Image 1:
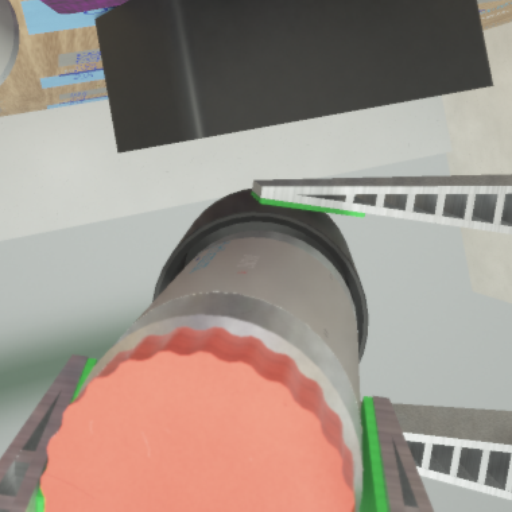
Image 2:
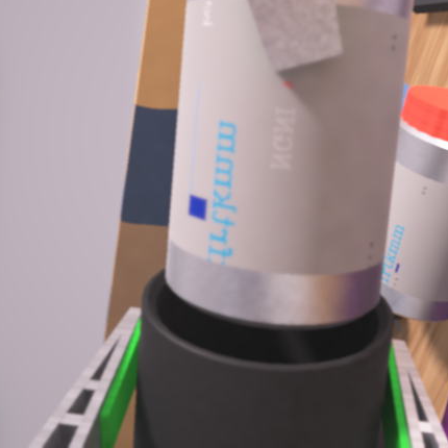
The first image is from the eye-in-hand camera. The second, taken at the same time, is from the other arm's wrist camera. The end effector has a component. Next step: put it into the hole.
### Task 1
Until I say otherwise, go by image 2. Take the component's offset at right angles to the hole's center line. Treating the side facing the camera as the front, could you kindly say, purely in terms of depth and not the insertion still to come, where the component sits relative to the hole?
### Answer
In front of it

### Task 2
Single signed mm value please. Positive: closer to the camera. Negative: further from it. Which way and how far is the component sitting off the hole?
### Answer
1.2

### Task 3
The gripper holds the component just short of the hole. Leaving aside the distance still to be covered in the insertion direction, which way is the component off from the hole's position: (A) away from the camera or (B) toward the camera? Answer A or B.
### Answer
B

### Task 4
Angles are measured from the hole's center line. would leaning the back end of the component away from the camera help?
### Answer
no

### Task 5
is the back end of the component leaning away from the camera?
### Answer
yes

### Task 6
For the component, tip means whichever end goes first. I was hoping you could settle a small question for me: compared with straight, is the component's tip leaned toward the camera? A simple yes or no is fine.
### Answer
Yes

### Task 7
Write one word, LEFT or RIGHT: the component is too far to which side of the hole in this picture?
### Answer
RIGHT

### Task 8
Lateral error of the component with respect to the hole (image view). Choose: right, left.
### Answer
Right
